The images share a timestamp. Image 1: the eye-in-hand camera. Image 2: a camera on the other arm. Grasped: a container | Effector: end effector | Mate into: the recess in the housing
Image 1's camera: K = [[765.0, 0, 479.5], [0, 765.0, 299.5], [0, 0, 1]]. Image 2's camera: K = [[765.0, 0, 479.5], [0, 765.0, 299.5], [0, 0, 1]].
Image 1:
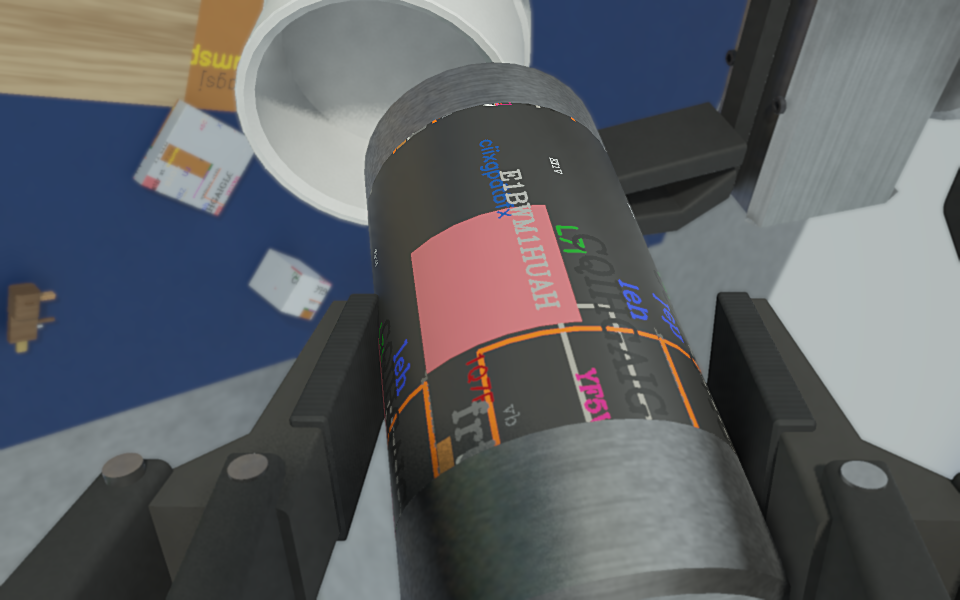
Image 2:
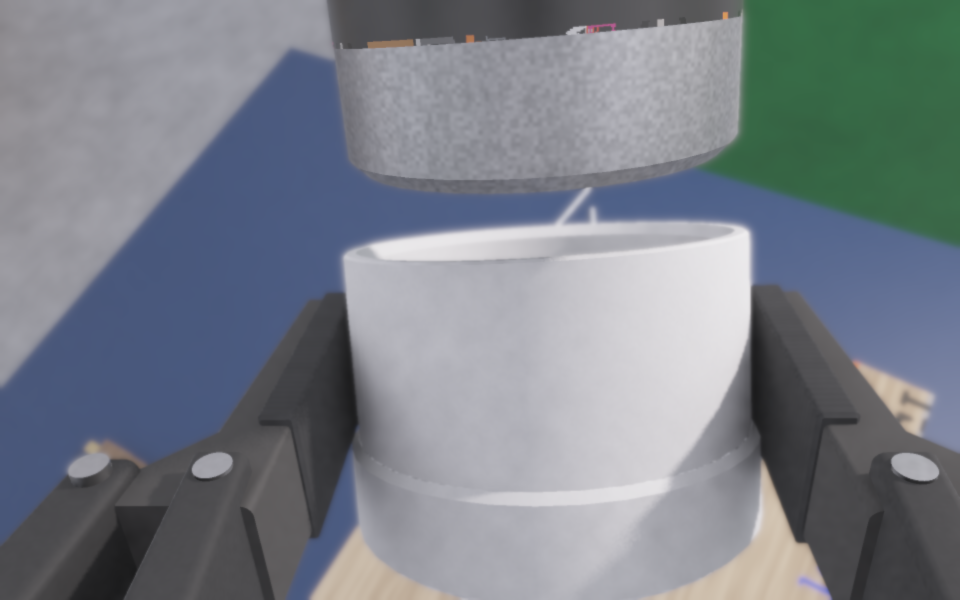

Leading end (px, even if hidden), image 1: (481, 162)
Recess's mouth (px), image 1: (379, 124)
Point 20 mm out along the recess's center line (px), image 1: (366, 180)
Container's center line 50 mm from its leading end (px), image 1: (525, 339)
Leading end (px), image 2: (539, 153)
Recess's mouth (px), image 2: (541, 238)
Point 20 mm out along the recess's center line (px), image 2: (534, 116)
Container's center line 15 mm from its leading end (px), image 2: (533, 35)
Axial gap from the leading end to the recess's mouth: 13.2 mm
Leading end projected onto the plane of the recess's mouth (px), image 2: (544, 251)
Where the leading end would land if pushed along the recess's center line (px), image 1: (483, 125)

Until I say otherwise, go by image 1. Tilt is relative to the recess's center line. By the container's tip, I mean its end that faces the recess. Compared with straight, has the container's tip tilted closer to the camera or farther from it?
Farther from the camera.

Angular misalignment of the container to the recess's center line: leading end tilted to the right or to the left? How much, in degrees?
Left, 11.6 deg

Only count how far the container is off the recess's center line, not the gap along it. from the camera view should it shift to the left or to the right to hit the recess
to the left

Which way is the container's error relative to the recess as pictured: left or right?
Right

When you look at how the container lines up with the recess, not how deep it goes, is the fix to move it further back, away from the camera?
Yes

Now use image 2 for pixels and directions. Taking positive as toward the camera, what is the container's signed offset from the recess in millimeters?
+24.0 mm
